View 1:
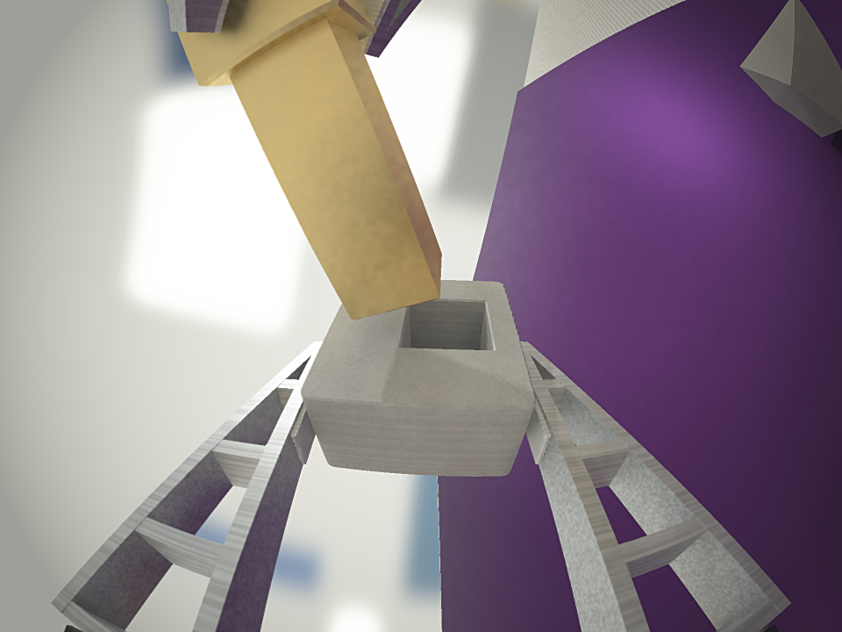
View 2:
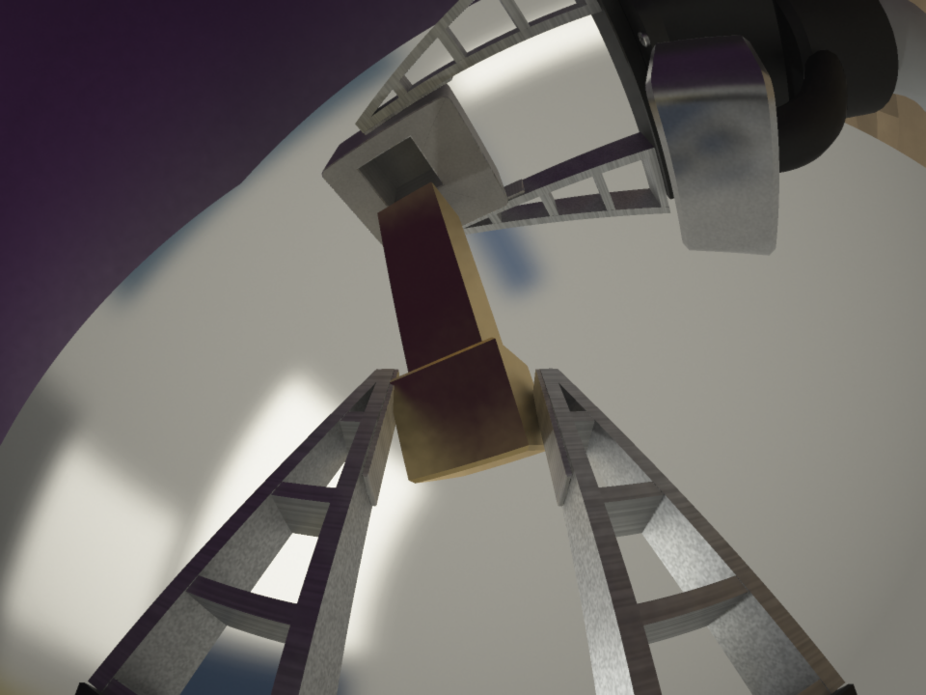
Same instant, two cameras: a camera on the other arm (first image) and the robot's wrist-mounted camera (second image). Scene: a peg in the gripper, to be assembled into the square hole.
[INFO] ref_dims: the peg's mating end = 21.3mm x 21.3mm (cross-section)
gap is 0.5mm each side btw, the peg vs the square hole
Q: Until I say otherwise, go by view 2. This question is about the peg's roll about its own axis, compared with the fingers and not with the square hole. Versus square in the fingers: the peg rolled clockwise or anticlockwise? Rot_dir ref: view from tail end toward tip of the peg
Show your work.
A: Across its tip, its midline runs from (395, 226) to (443, 199)
Square in the fingers, that would run from (391, 219) to (446, 207)
So it's rolled about 24° anticlockwise
So: Anticlockwise
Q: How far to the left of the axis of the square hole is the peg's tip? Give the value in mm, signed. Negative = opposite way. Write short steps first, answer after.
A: Tip at (419, 213), square hole at (400, 176)
Gap along the axis ≈ 10.6 mm
Pushed straight in, it lands at (420, 199)
Its miss has a component of 21.9 px to the right
Scale that way ≈ 2.72 px/mm
Offset = 21.9 / 2.72 = 8.1 mm
So: -8.1
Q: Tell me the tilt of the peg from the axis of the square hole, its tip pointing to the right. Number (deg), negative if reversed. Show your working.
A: Tip at (419, 213)
50 mm back along its center line: (453, 338)
If it were straight, that would be at (413, 315)
The difference has a component of 45.2 px to the right
At about 3.75 px/mm, that's 45.2 / 3.75 = 12.1 mm
Its tail end leans asin(12.1 / 50) = 14° that way, so its tip points to the left
So: -14
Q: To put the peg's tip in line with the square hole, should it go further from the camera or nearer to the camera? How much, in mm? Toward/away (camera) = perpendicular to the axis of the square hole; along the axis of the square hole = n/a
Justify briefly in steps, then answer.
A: View 2: tip at (419, 213), square hole at (400, 176)
View 1: tip at (400, 286), square hole at (447, 321)
Let g be the gap along the axis, d the offset away from view 2's camera, and s the offset to the right in view 2
s ≈ 8.1 mm
In view 2 it looks 11.9 mm out along the axis: 0.42 g + 0.9 d - 0.06 s = 11.9
In view 1 it looks 8.1 mm out along the axis: 0.82 g + 0.34 d - 0.45 s = 8.1
Solving: g = 10.7 mm, d = 8.8 mm
So: Nearer, 8.8 mm
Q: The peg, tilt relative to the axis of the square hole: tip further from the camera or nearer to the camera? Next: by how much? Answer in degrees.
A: Nearer, 13 degrees
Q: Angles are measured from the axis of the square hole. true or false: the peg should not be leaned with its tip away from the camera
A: false
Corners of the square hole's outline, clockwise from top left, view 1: (409, 298), (485, 301), (493, 349), (400, 346)
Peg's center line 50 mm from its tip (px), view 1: (314, 90)
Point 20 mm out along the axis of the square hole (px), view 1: (450, 250)
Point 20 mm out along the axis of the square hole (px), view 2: (396, 202)
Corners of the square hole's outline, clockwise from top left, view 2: (358, 169), (410, 136), (443, 184), (392, 212)
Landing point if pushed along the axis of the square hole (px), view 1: (402, 321)
